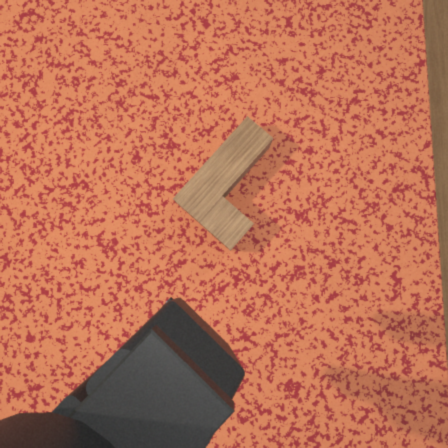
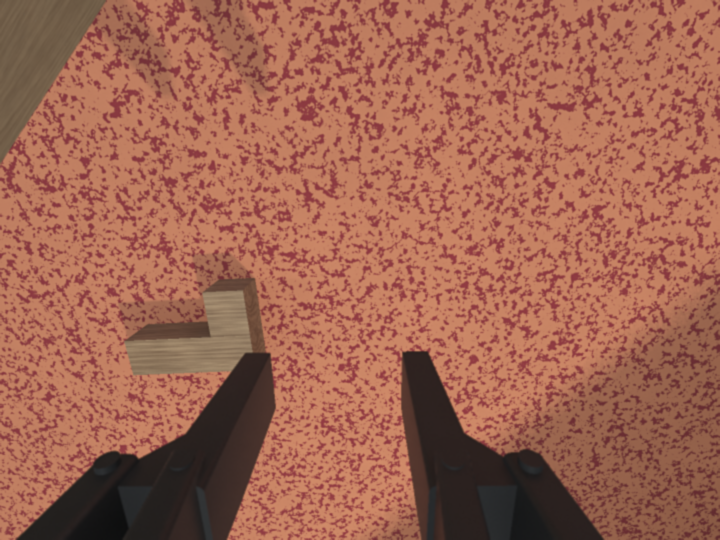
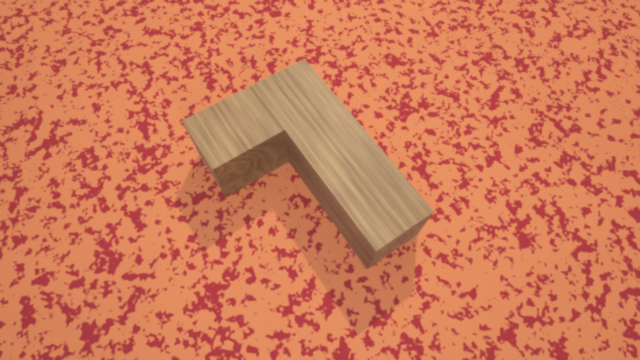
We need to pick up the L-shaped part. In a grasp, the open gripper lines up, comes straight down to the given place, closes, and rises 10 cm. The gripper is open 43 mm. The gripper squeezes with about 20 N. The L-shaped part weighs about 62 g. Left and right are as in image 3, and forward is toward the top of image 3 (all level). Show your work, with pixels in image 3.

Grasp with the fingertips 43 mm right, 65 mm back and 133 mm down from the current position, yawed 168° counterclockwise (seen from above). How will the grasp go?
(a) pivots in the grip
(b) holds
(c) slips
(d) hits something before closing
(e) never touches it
Open fingertips: [161, 108] and [180, 188]
Their height above the table: 20 mm
Way in: clear.
The fingers overlap it by 8 mm from their tips.
They meet a corner or a slope.
That's too steep for friction to hold.
Answer: c
